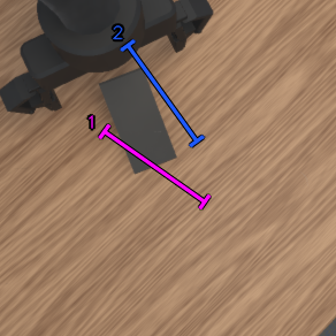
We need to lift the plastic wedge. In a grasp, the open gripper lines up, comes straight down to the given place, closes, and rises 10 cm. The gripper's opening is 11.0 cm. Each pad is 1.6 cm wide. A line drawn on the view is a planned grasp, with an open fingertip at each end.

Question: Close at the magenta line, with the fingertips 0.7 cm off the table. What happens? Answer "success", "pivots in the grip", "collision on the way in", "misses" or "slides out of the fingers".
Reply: slides out of the fingers
